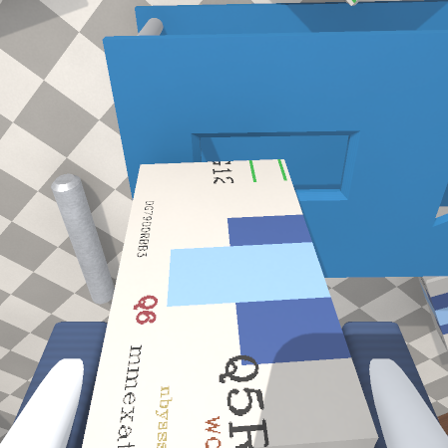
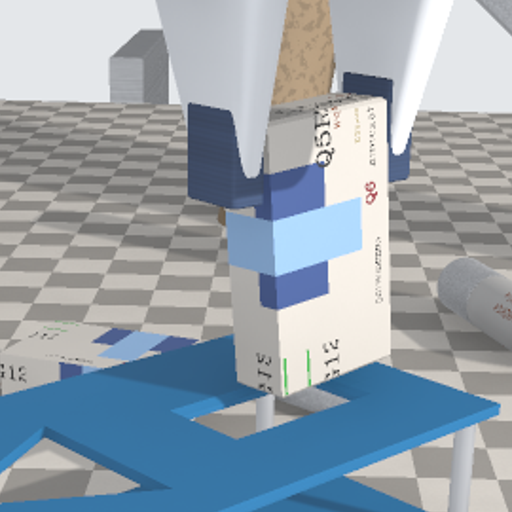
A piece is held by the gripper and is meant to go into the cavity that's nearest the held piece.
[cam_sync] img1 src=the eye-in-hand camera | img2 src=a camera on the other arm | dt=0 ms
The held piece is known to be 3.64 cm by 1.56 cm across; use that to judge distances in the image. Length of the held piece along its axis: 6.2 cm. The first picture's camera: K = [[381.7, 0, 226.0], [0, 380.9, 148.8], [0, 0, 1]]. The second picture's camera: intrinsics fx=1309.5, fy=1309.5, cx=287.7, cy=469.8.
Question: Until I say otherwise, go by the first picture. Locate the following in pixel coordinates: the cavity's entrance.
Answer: x=273, y=168
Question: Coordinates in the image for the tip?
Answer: x=213, y=183
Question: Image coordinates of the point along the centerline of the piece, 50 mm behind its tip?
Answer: x=225, y=382
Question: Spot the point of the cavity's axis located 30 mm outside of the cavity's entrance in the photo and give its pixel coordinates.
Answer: x=289, y=251
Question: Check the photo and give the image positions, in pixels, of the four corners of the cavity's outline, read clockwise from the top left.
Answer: x=199, y=140, x=352, y=137, x=342, y=194, x=203, y=196
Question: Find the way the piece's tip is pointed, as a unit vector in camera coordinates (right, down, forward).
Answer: [-0.07, -0.55, 0.83]
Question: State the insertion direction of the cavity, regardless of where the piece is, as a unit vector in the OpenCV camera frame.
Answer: [0.00, -0.52, 0.85]
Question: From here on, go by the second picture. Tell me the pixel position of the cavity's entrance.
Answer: x=272, y=401
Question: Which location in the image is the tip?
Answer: x=315, y=370
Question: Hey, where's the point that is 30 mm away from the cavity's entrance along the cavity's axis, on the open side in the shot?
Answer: x=275, y=276
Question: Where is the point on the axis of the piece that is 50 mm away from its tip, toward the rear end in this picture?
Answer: x=306, y=161
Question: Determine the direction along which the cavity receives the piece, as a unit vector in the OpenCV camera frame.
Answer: [-0.03, 0.91, 0.40]
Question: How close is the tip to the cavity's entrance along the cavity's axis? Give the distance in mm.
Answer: 3 mm
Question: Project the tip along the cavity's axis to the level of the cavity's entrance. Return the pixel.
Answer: x=315, y=383
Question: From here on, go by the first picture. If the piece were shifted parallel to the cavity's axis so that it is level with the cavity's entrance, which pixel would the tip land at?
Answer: x=213, y=176
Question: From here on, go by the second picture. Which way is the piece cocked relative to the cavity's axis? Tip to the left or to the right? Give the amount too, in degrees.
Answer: right, 4.3°
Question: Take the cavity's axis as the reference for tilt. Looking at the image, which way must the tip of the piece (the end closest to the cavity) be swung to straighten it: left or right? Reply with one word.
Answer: left
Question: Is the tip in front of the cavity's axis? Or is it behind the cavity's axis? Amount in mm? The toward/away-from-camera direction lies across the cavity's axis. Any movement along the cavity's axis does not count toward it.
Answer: behind, 13 mm
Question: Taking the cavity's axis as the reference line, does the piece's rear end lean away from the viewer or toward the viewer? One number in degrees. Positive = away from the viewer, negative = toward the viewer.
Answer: -1.1
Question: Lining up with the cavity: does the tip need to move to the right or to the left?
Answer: left
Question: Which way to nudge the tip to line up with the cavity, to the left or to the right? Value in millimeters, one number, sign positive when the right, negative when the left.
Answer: -10
